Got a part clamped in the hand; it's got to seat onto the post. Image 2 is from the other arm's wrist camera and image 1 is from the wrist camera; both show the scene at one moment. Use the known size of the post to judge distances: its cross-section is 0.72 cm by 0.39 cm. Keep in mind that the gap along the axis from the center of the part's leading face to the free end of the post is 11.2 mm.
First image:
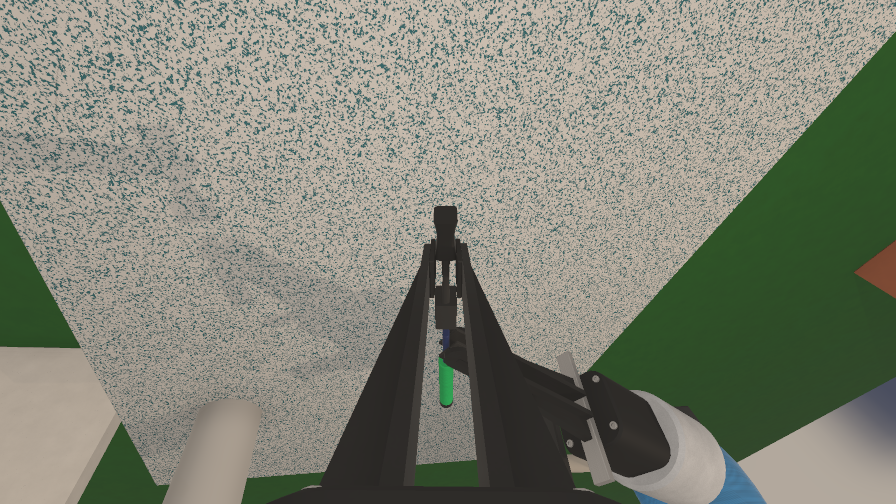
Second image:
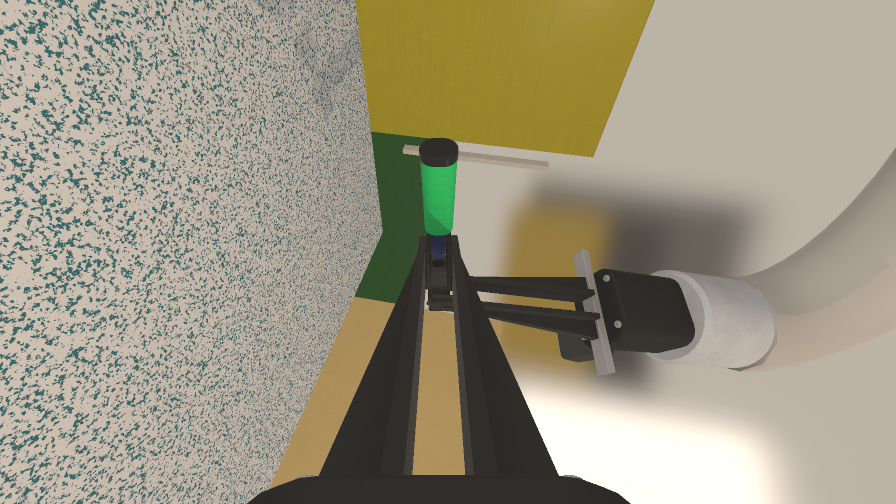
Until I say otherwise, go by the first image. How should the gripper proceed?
It's lined up and straight, so guide it straight on.
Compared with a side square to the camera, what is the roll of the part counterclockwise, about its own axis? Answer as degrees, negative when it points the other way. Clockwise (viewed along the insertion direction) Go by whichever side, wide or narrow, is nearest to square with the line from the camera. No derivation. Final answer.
0
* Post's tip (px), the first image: x=445, y=332
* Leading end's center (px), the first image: x=445, y=319
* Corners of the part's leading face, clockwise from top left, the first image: x=436, y=309, x=455, y=309, x=456, y=329, x=435, y=329
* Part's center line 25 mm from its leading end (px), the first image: x=445, y=286
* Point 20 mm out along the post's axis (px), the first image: x=445, y=308
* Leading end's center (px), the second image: x=438, y=263
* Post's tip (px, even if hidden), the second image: x=438, y=253
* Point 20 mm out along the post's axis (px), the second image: x=438, y=270
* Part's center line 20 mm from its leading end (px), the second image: x=438, y=277
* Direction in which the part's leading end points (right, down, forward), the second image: [0.00, -0.46, -0.89]
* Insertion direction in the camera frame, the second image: [0.00, -0.46, -0.89]
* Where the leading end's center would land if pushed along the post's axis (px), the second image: x=438, y=253
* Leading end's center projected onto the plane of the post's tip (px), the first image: x=445, y=332
